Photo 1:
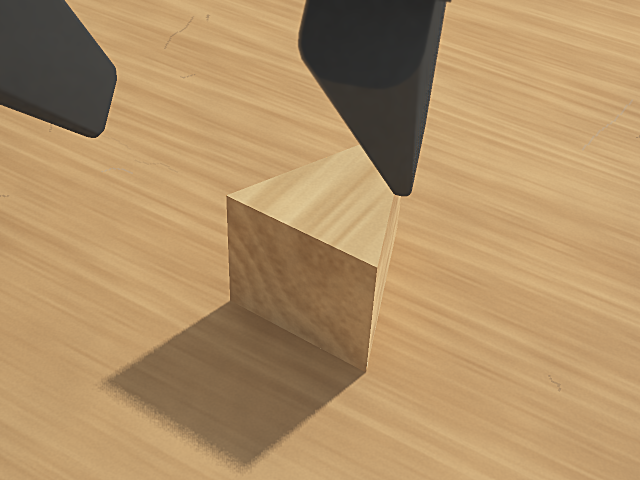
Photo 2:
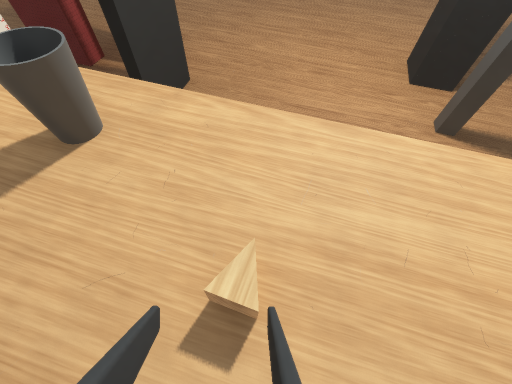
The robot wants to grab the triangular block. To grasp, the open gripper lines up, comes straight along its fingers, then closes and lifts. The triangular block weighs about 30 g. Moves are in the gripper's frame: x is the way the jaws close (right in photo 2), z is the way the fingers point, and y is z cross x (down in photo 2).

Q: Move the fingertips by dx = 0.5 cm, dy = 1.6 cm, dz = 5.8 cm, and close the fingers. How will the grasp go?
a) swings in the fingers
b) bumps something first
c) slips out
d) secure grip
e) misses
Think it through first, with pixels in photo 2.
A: Open fingertips: [192, 293] and [268, 294]
Their height above the table: 2.6 cm
Way in: clear.
The fingers overlap it by 2.0 cm from their tips.
Width at the pads: 4.2 cm
Once gripped, the pads press on it head-on.
Weight: about 30 g
Center of mass: [239, 283]
The pads can hold that.
Answer: d

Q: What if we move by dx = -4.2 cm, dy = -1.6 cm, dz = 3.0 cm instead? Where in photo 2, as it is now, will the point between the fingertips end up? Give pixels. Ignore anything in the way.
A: [159, 269]
